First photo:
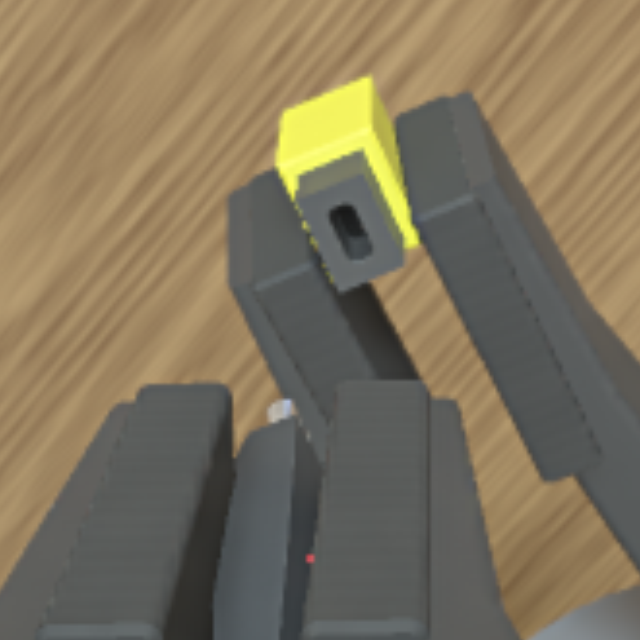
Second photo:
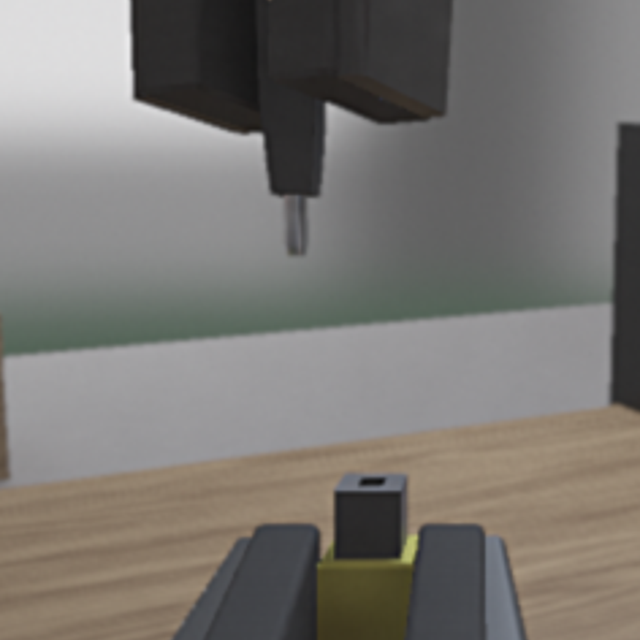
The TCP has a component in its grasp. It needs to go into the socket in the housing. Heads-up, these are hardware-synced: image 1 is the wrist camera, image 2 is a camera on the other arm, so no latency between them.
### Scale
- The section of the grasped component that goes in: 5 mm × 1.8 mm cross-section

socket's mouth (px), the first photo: (350, 233)
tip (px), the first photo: (292, 419)
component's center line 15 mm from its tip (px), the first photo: (283, 519)
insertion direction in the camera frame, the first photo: [-0.03, -0.30, 0.95]
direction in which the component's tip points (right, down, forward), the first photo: [-0.02, -0.31, 0.95]
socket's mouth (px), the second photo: (372, 481)
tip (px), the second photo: (296, 256)
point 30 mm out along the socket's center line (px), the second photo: (370, 188)
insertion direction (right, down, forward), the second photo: [0.00, 1.00, 0.04]
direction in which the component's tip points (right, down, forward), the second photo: [0.01, 1.00, 0.05]
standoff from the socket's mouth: 23.1 mm
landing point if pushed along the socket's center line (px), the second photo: (298, 488)
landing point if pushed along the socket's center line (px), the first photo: (300, 301)
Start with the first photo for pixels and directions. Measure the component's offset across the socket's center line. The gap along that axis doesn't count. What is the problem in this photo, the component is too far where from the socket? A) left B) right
A
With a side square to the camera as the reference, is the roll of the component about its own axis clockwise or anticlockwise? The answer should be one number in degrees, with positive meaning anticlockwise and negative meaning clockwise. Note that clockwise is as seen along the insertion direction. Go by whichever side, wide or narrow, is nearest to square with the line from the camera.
+28
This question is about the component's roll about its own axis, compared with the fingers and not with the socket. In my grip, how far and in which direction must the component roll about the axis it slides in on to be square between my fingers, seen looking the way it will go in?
21° clockwise
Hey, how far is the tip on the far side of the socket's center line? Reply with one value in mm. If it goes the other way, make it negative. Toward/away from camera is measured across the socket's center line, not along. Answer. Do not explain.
+6.9
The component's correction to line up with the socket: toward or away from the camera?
Toward
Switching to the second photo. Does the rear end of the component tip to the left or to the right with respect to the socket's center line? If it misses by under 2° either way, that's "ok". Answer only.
ok
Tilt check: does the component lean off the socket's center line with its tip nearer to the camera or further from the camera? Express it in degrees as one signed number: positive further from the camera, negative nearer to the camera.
0
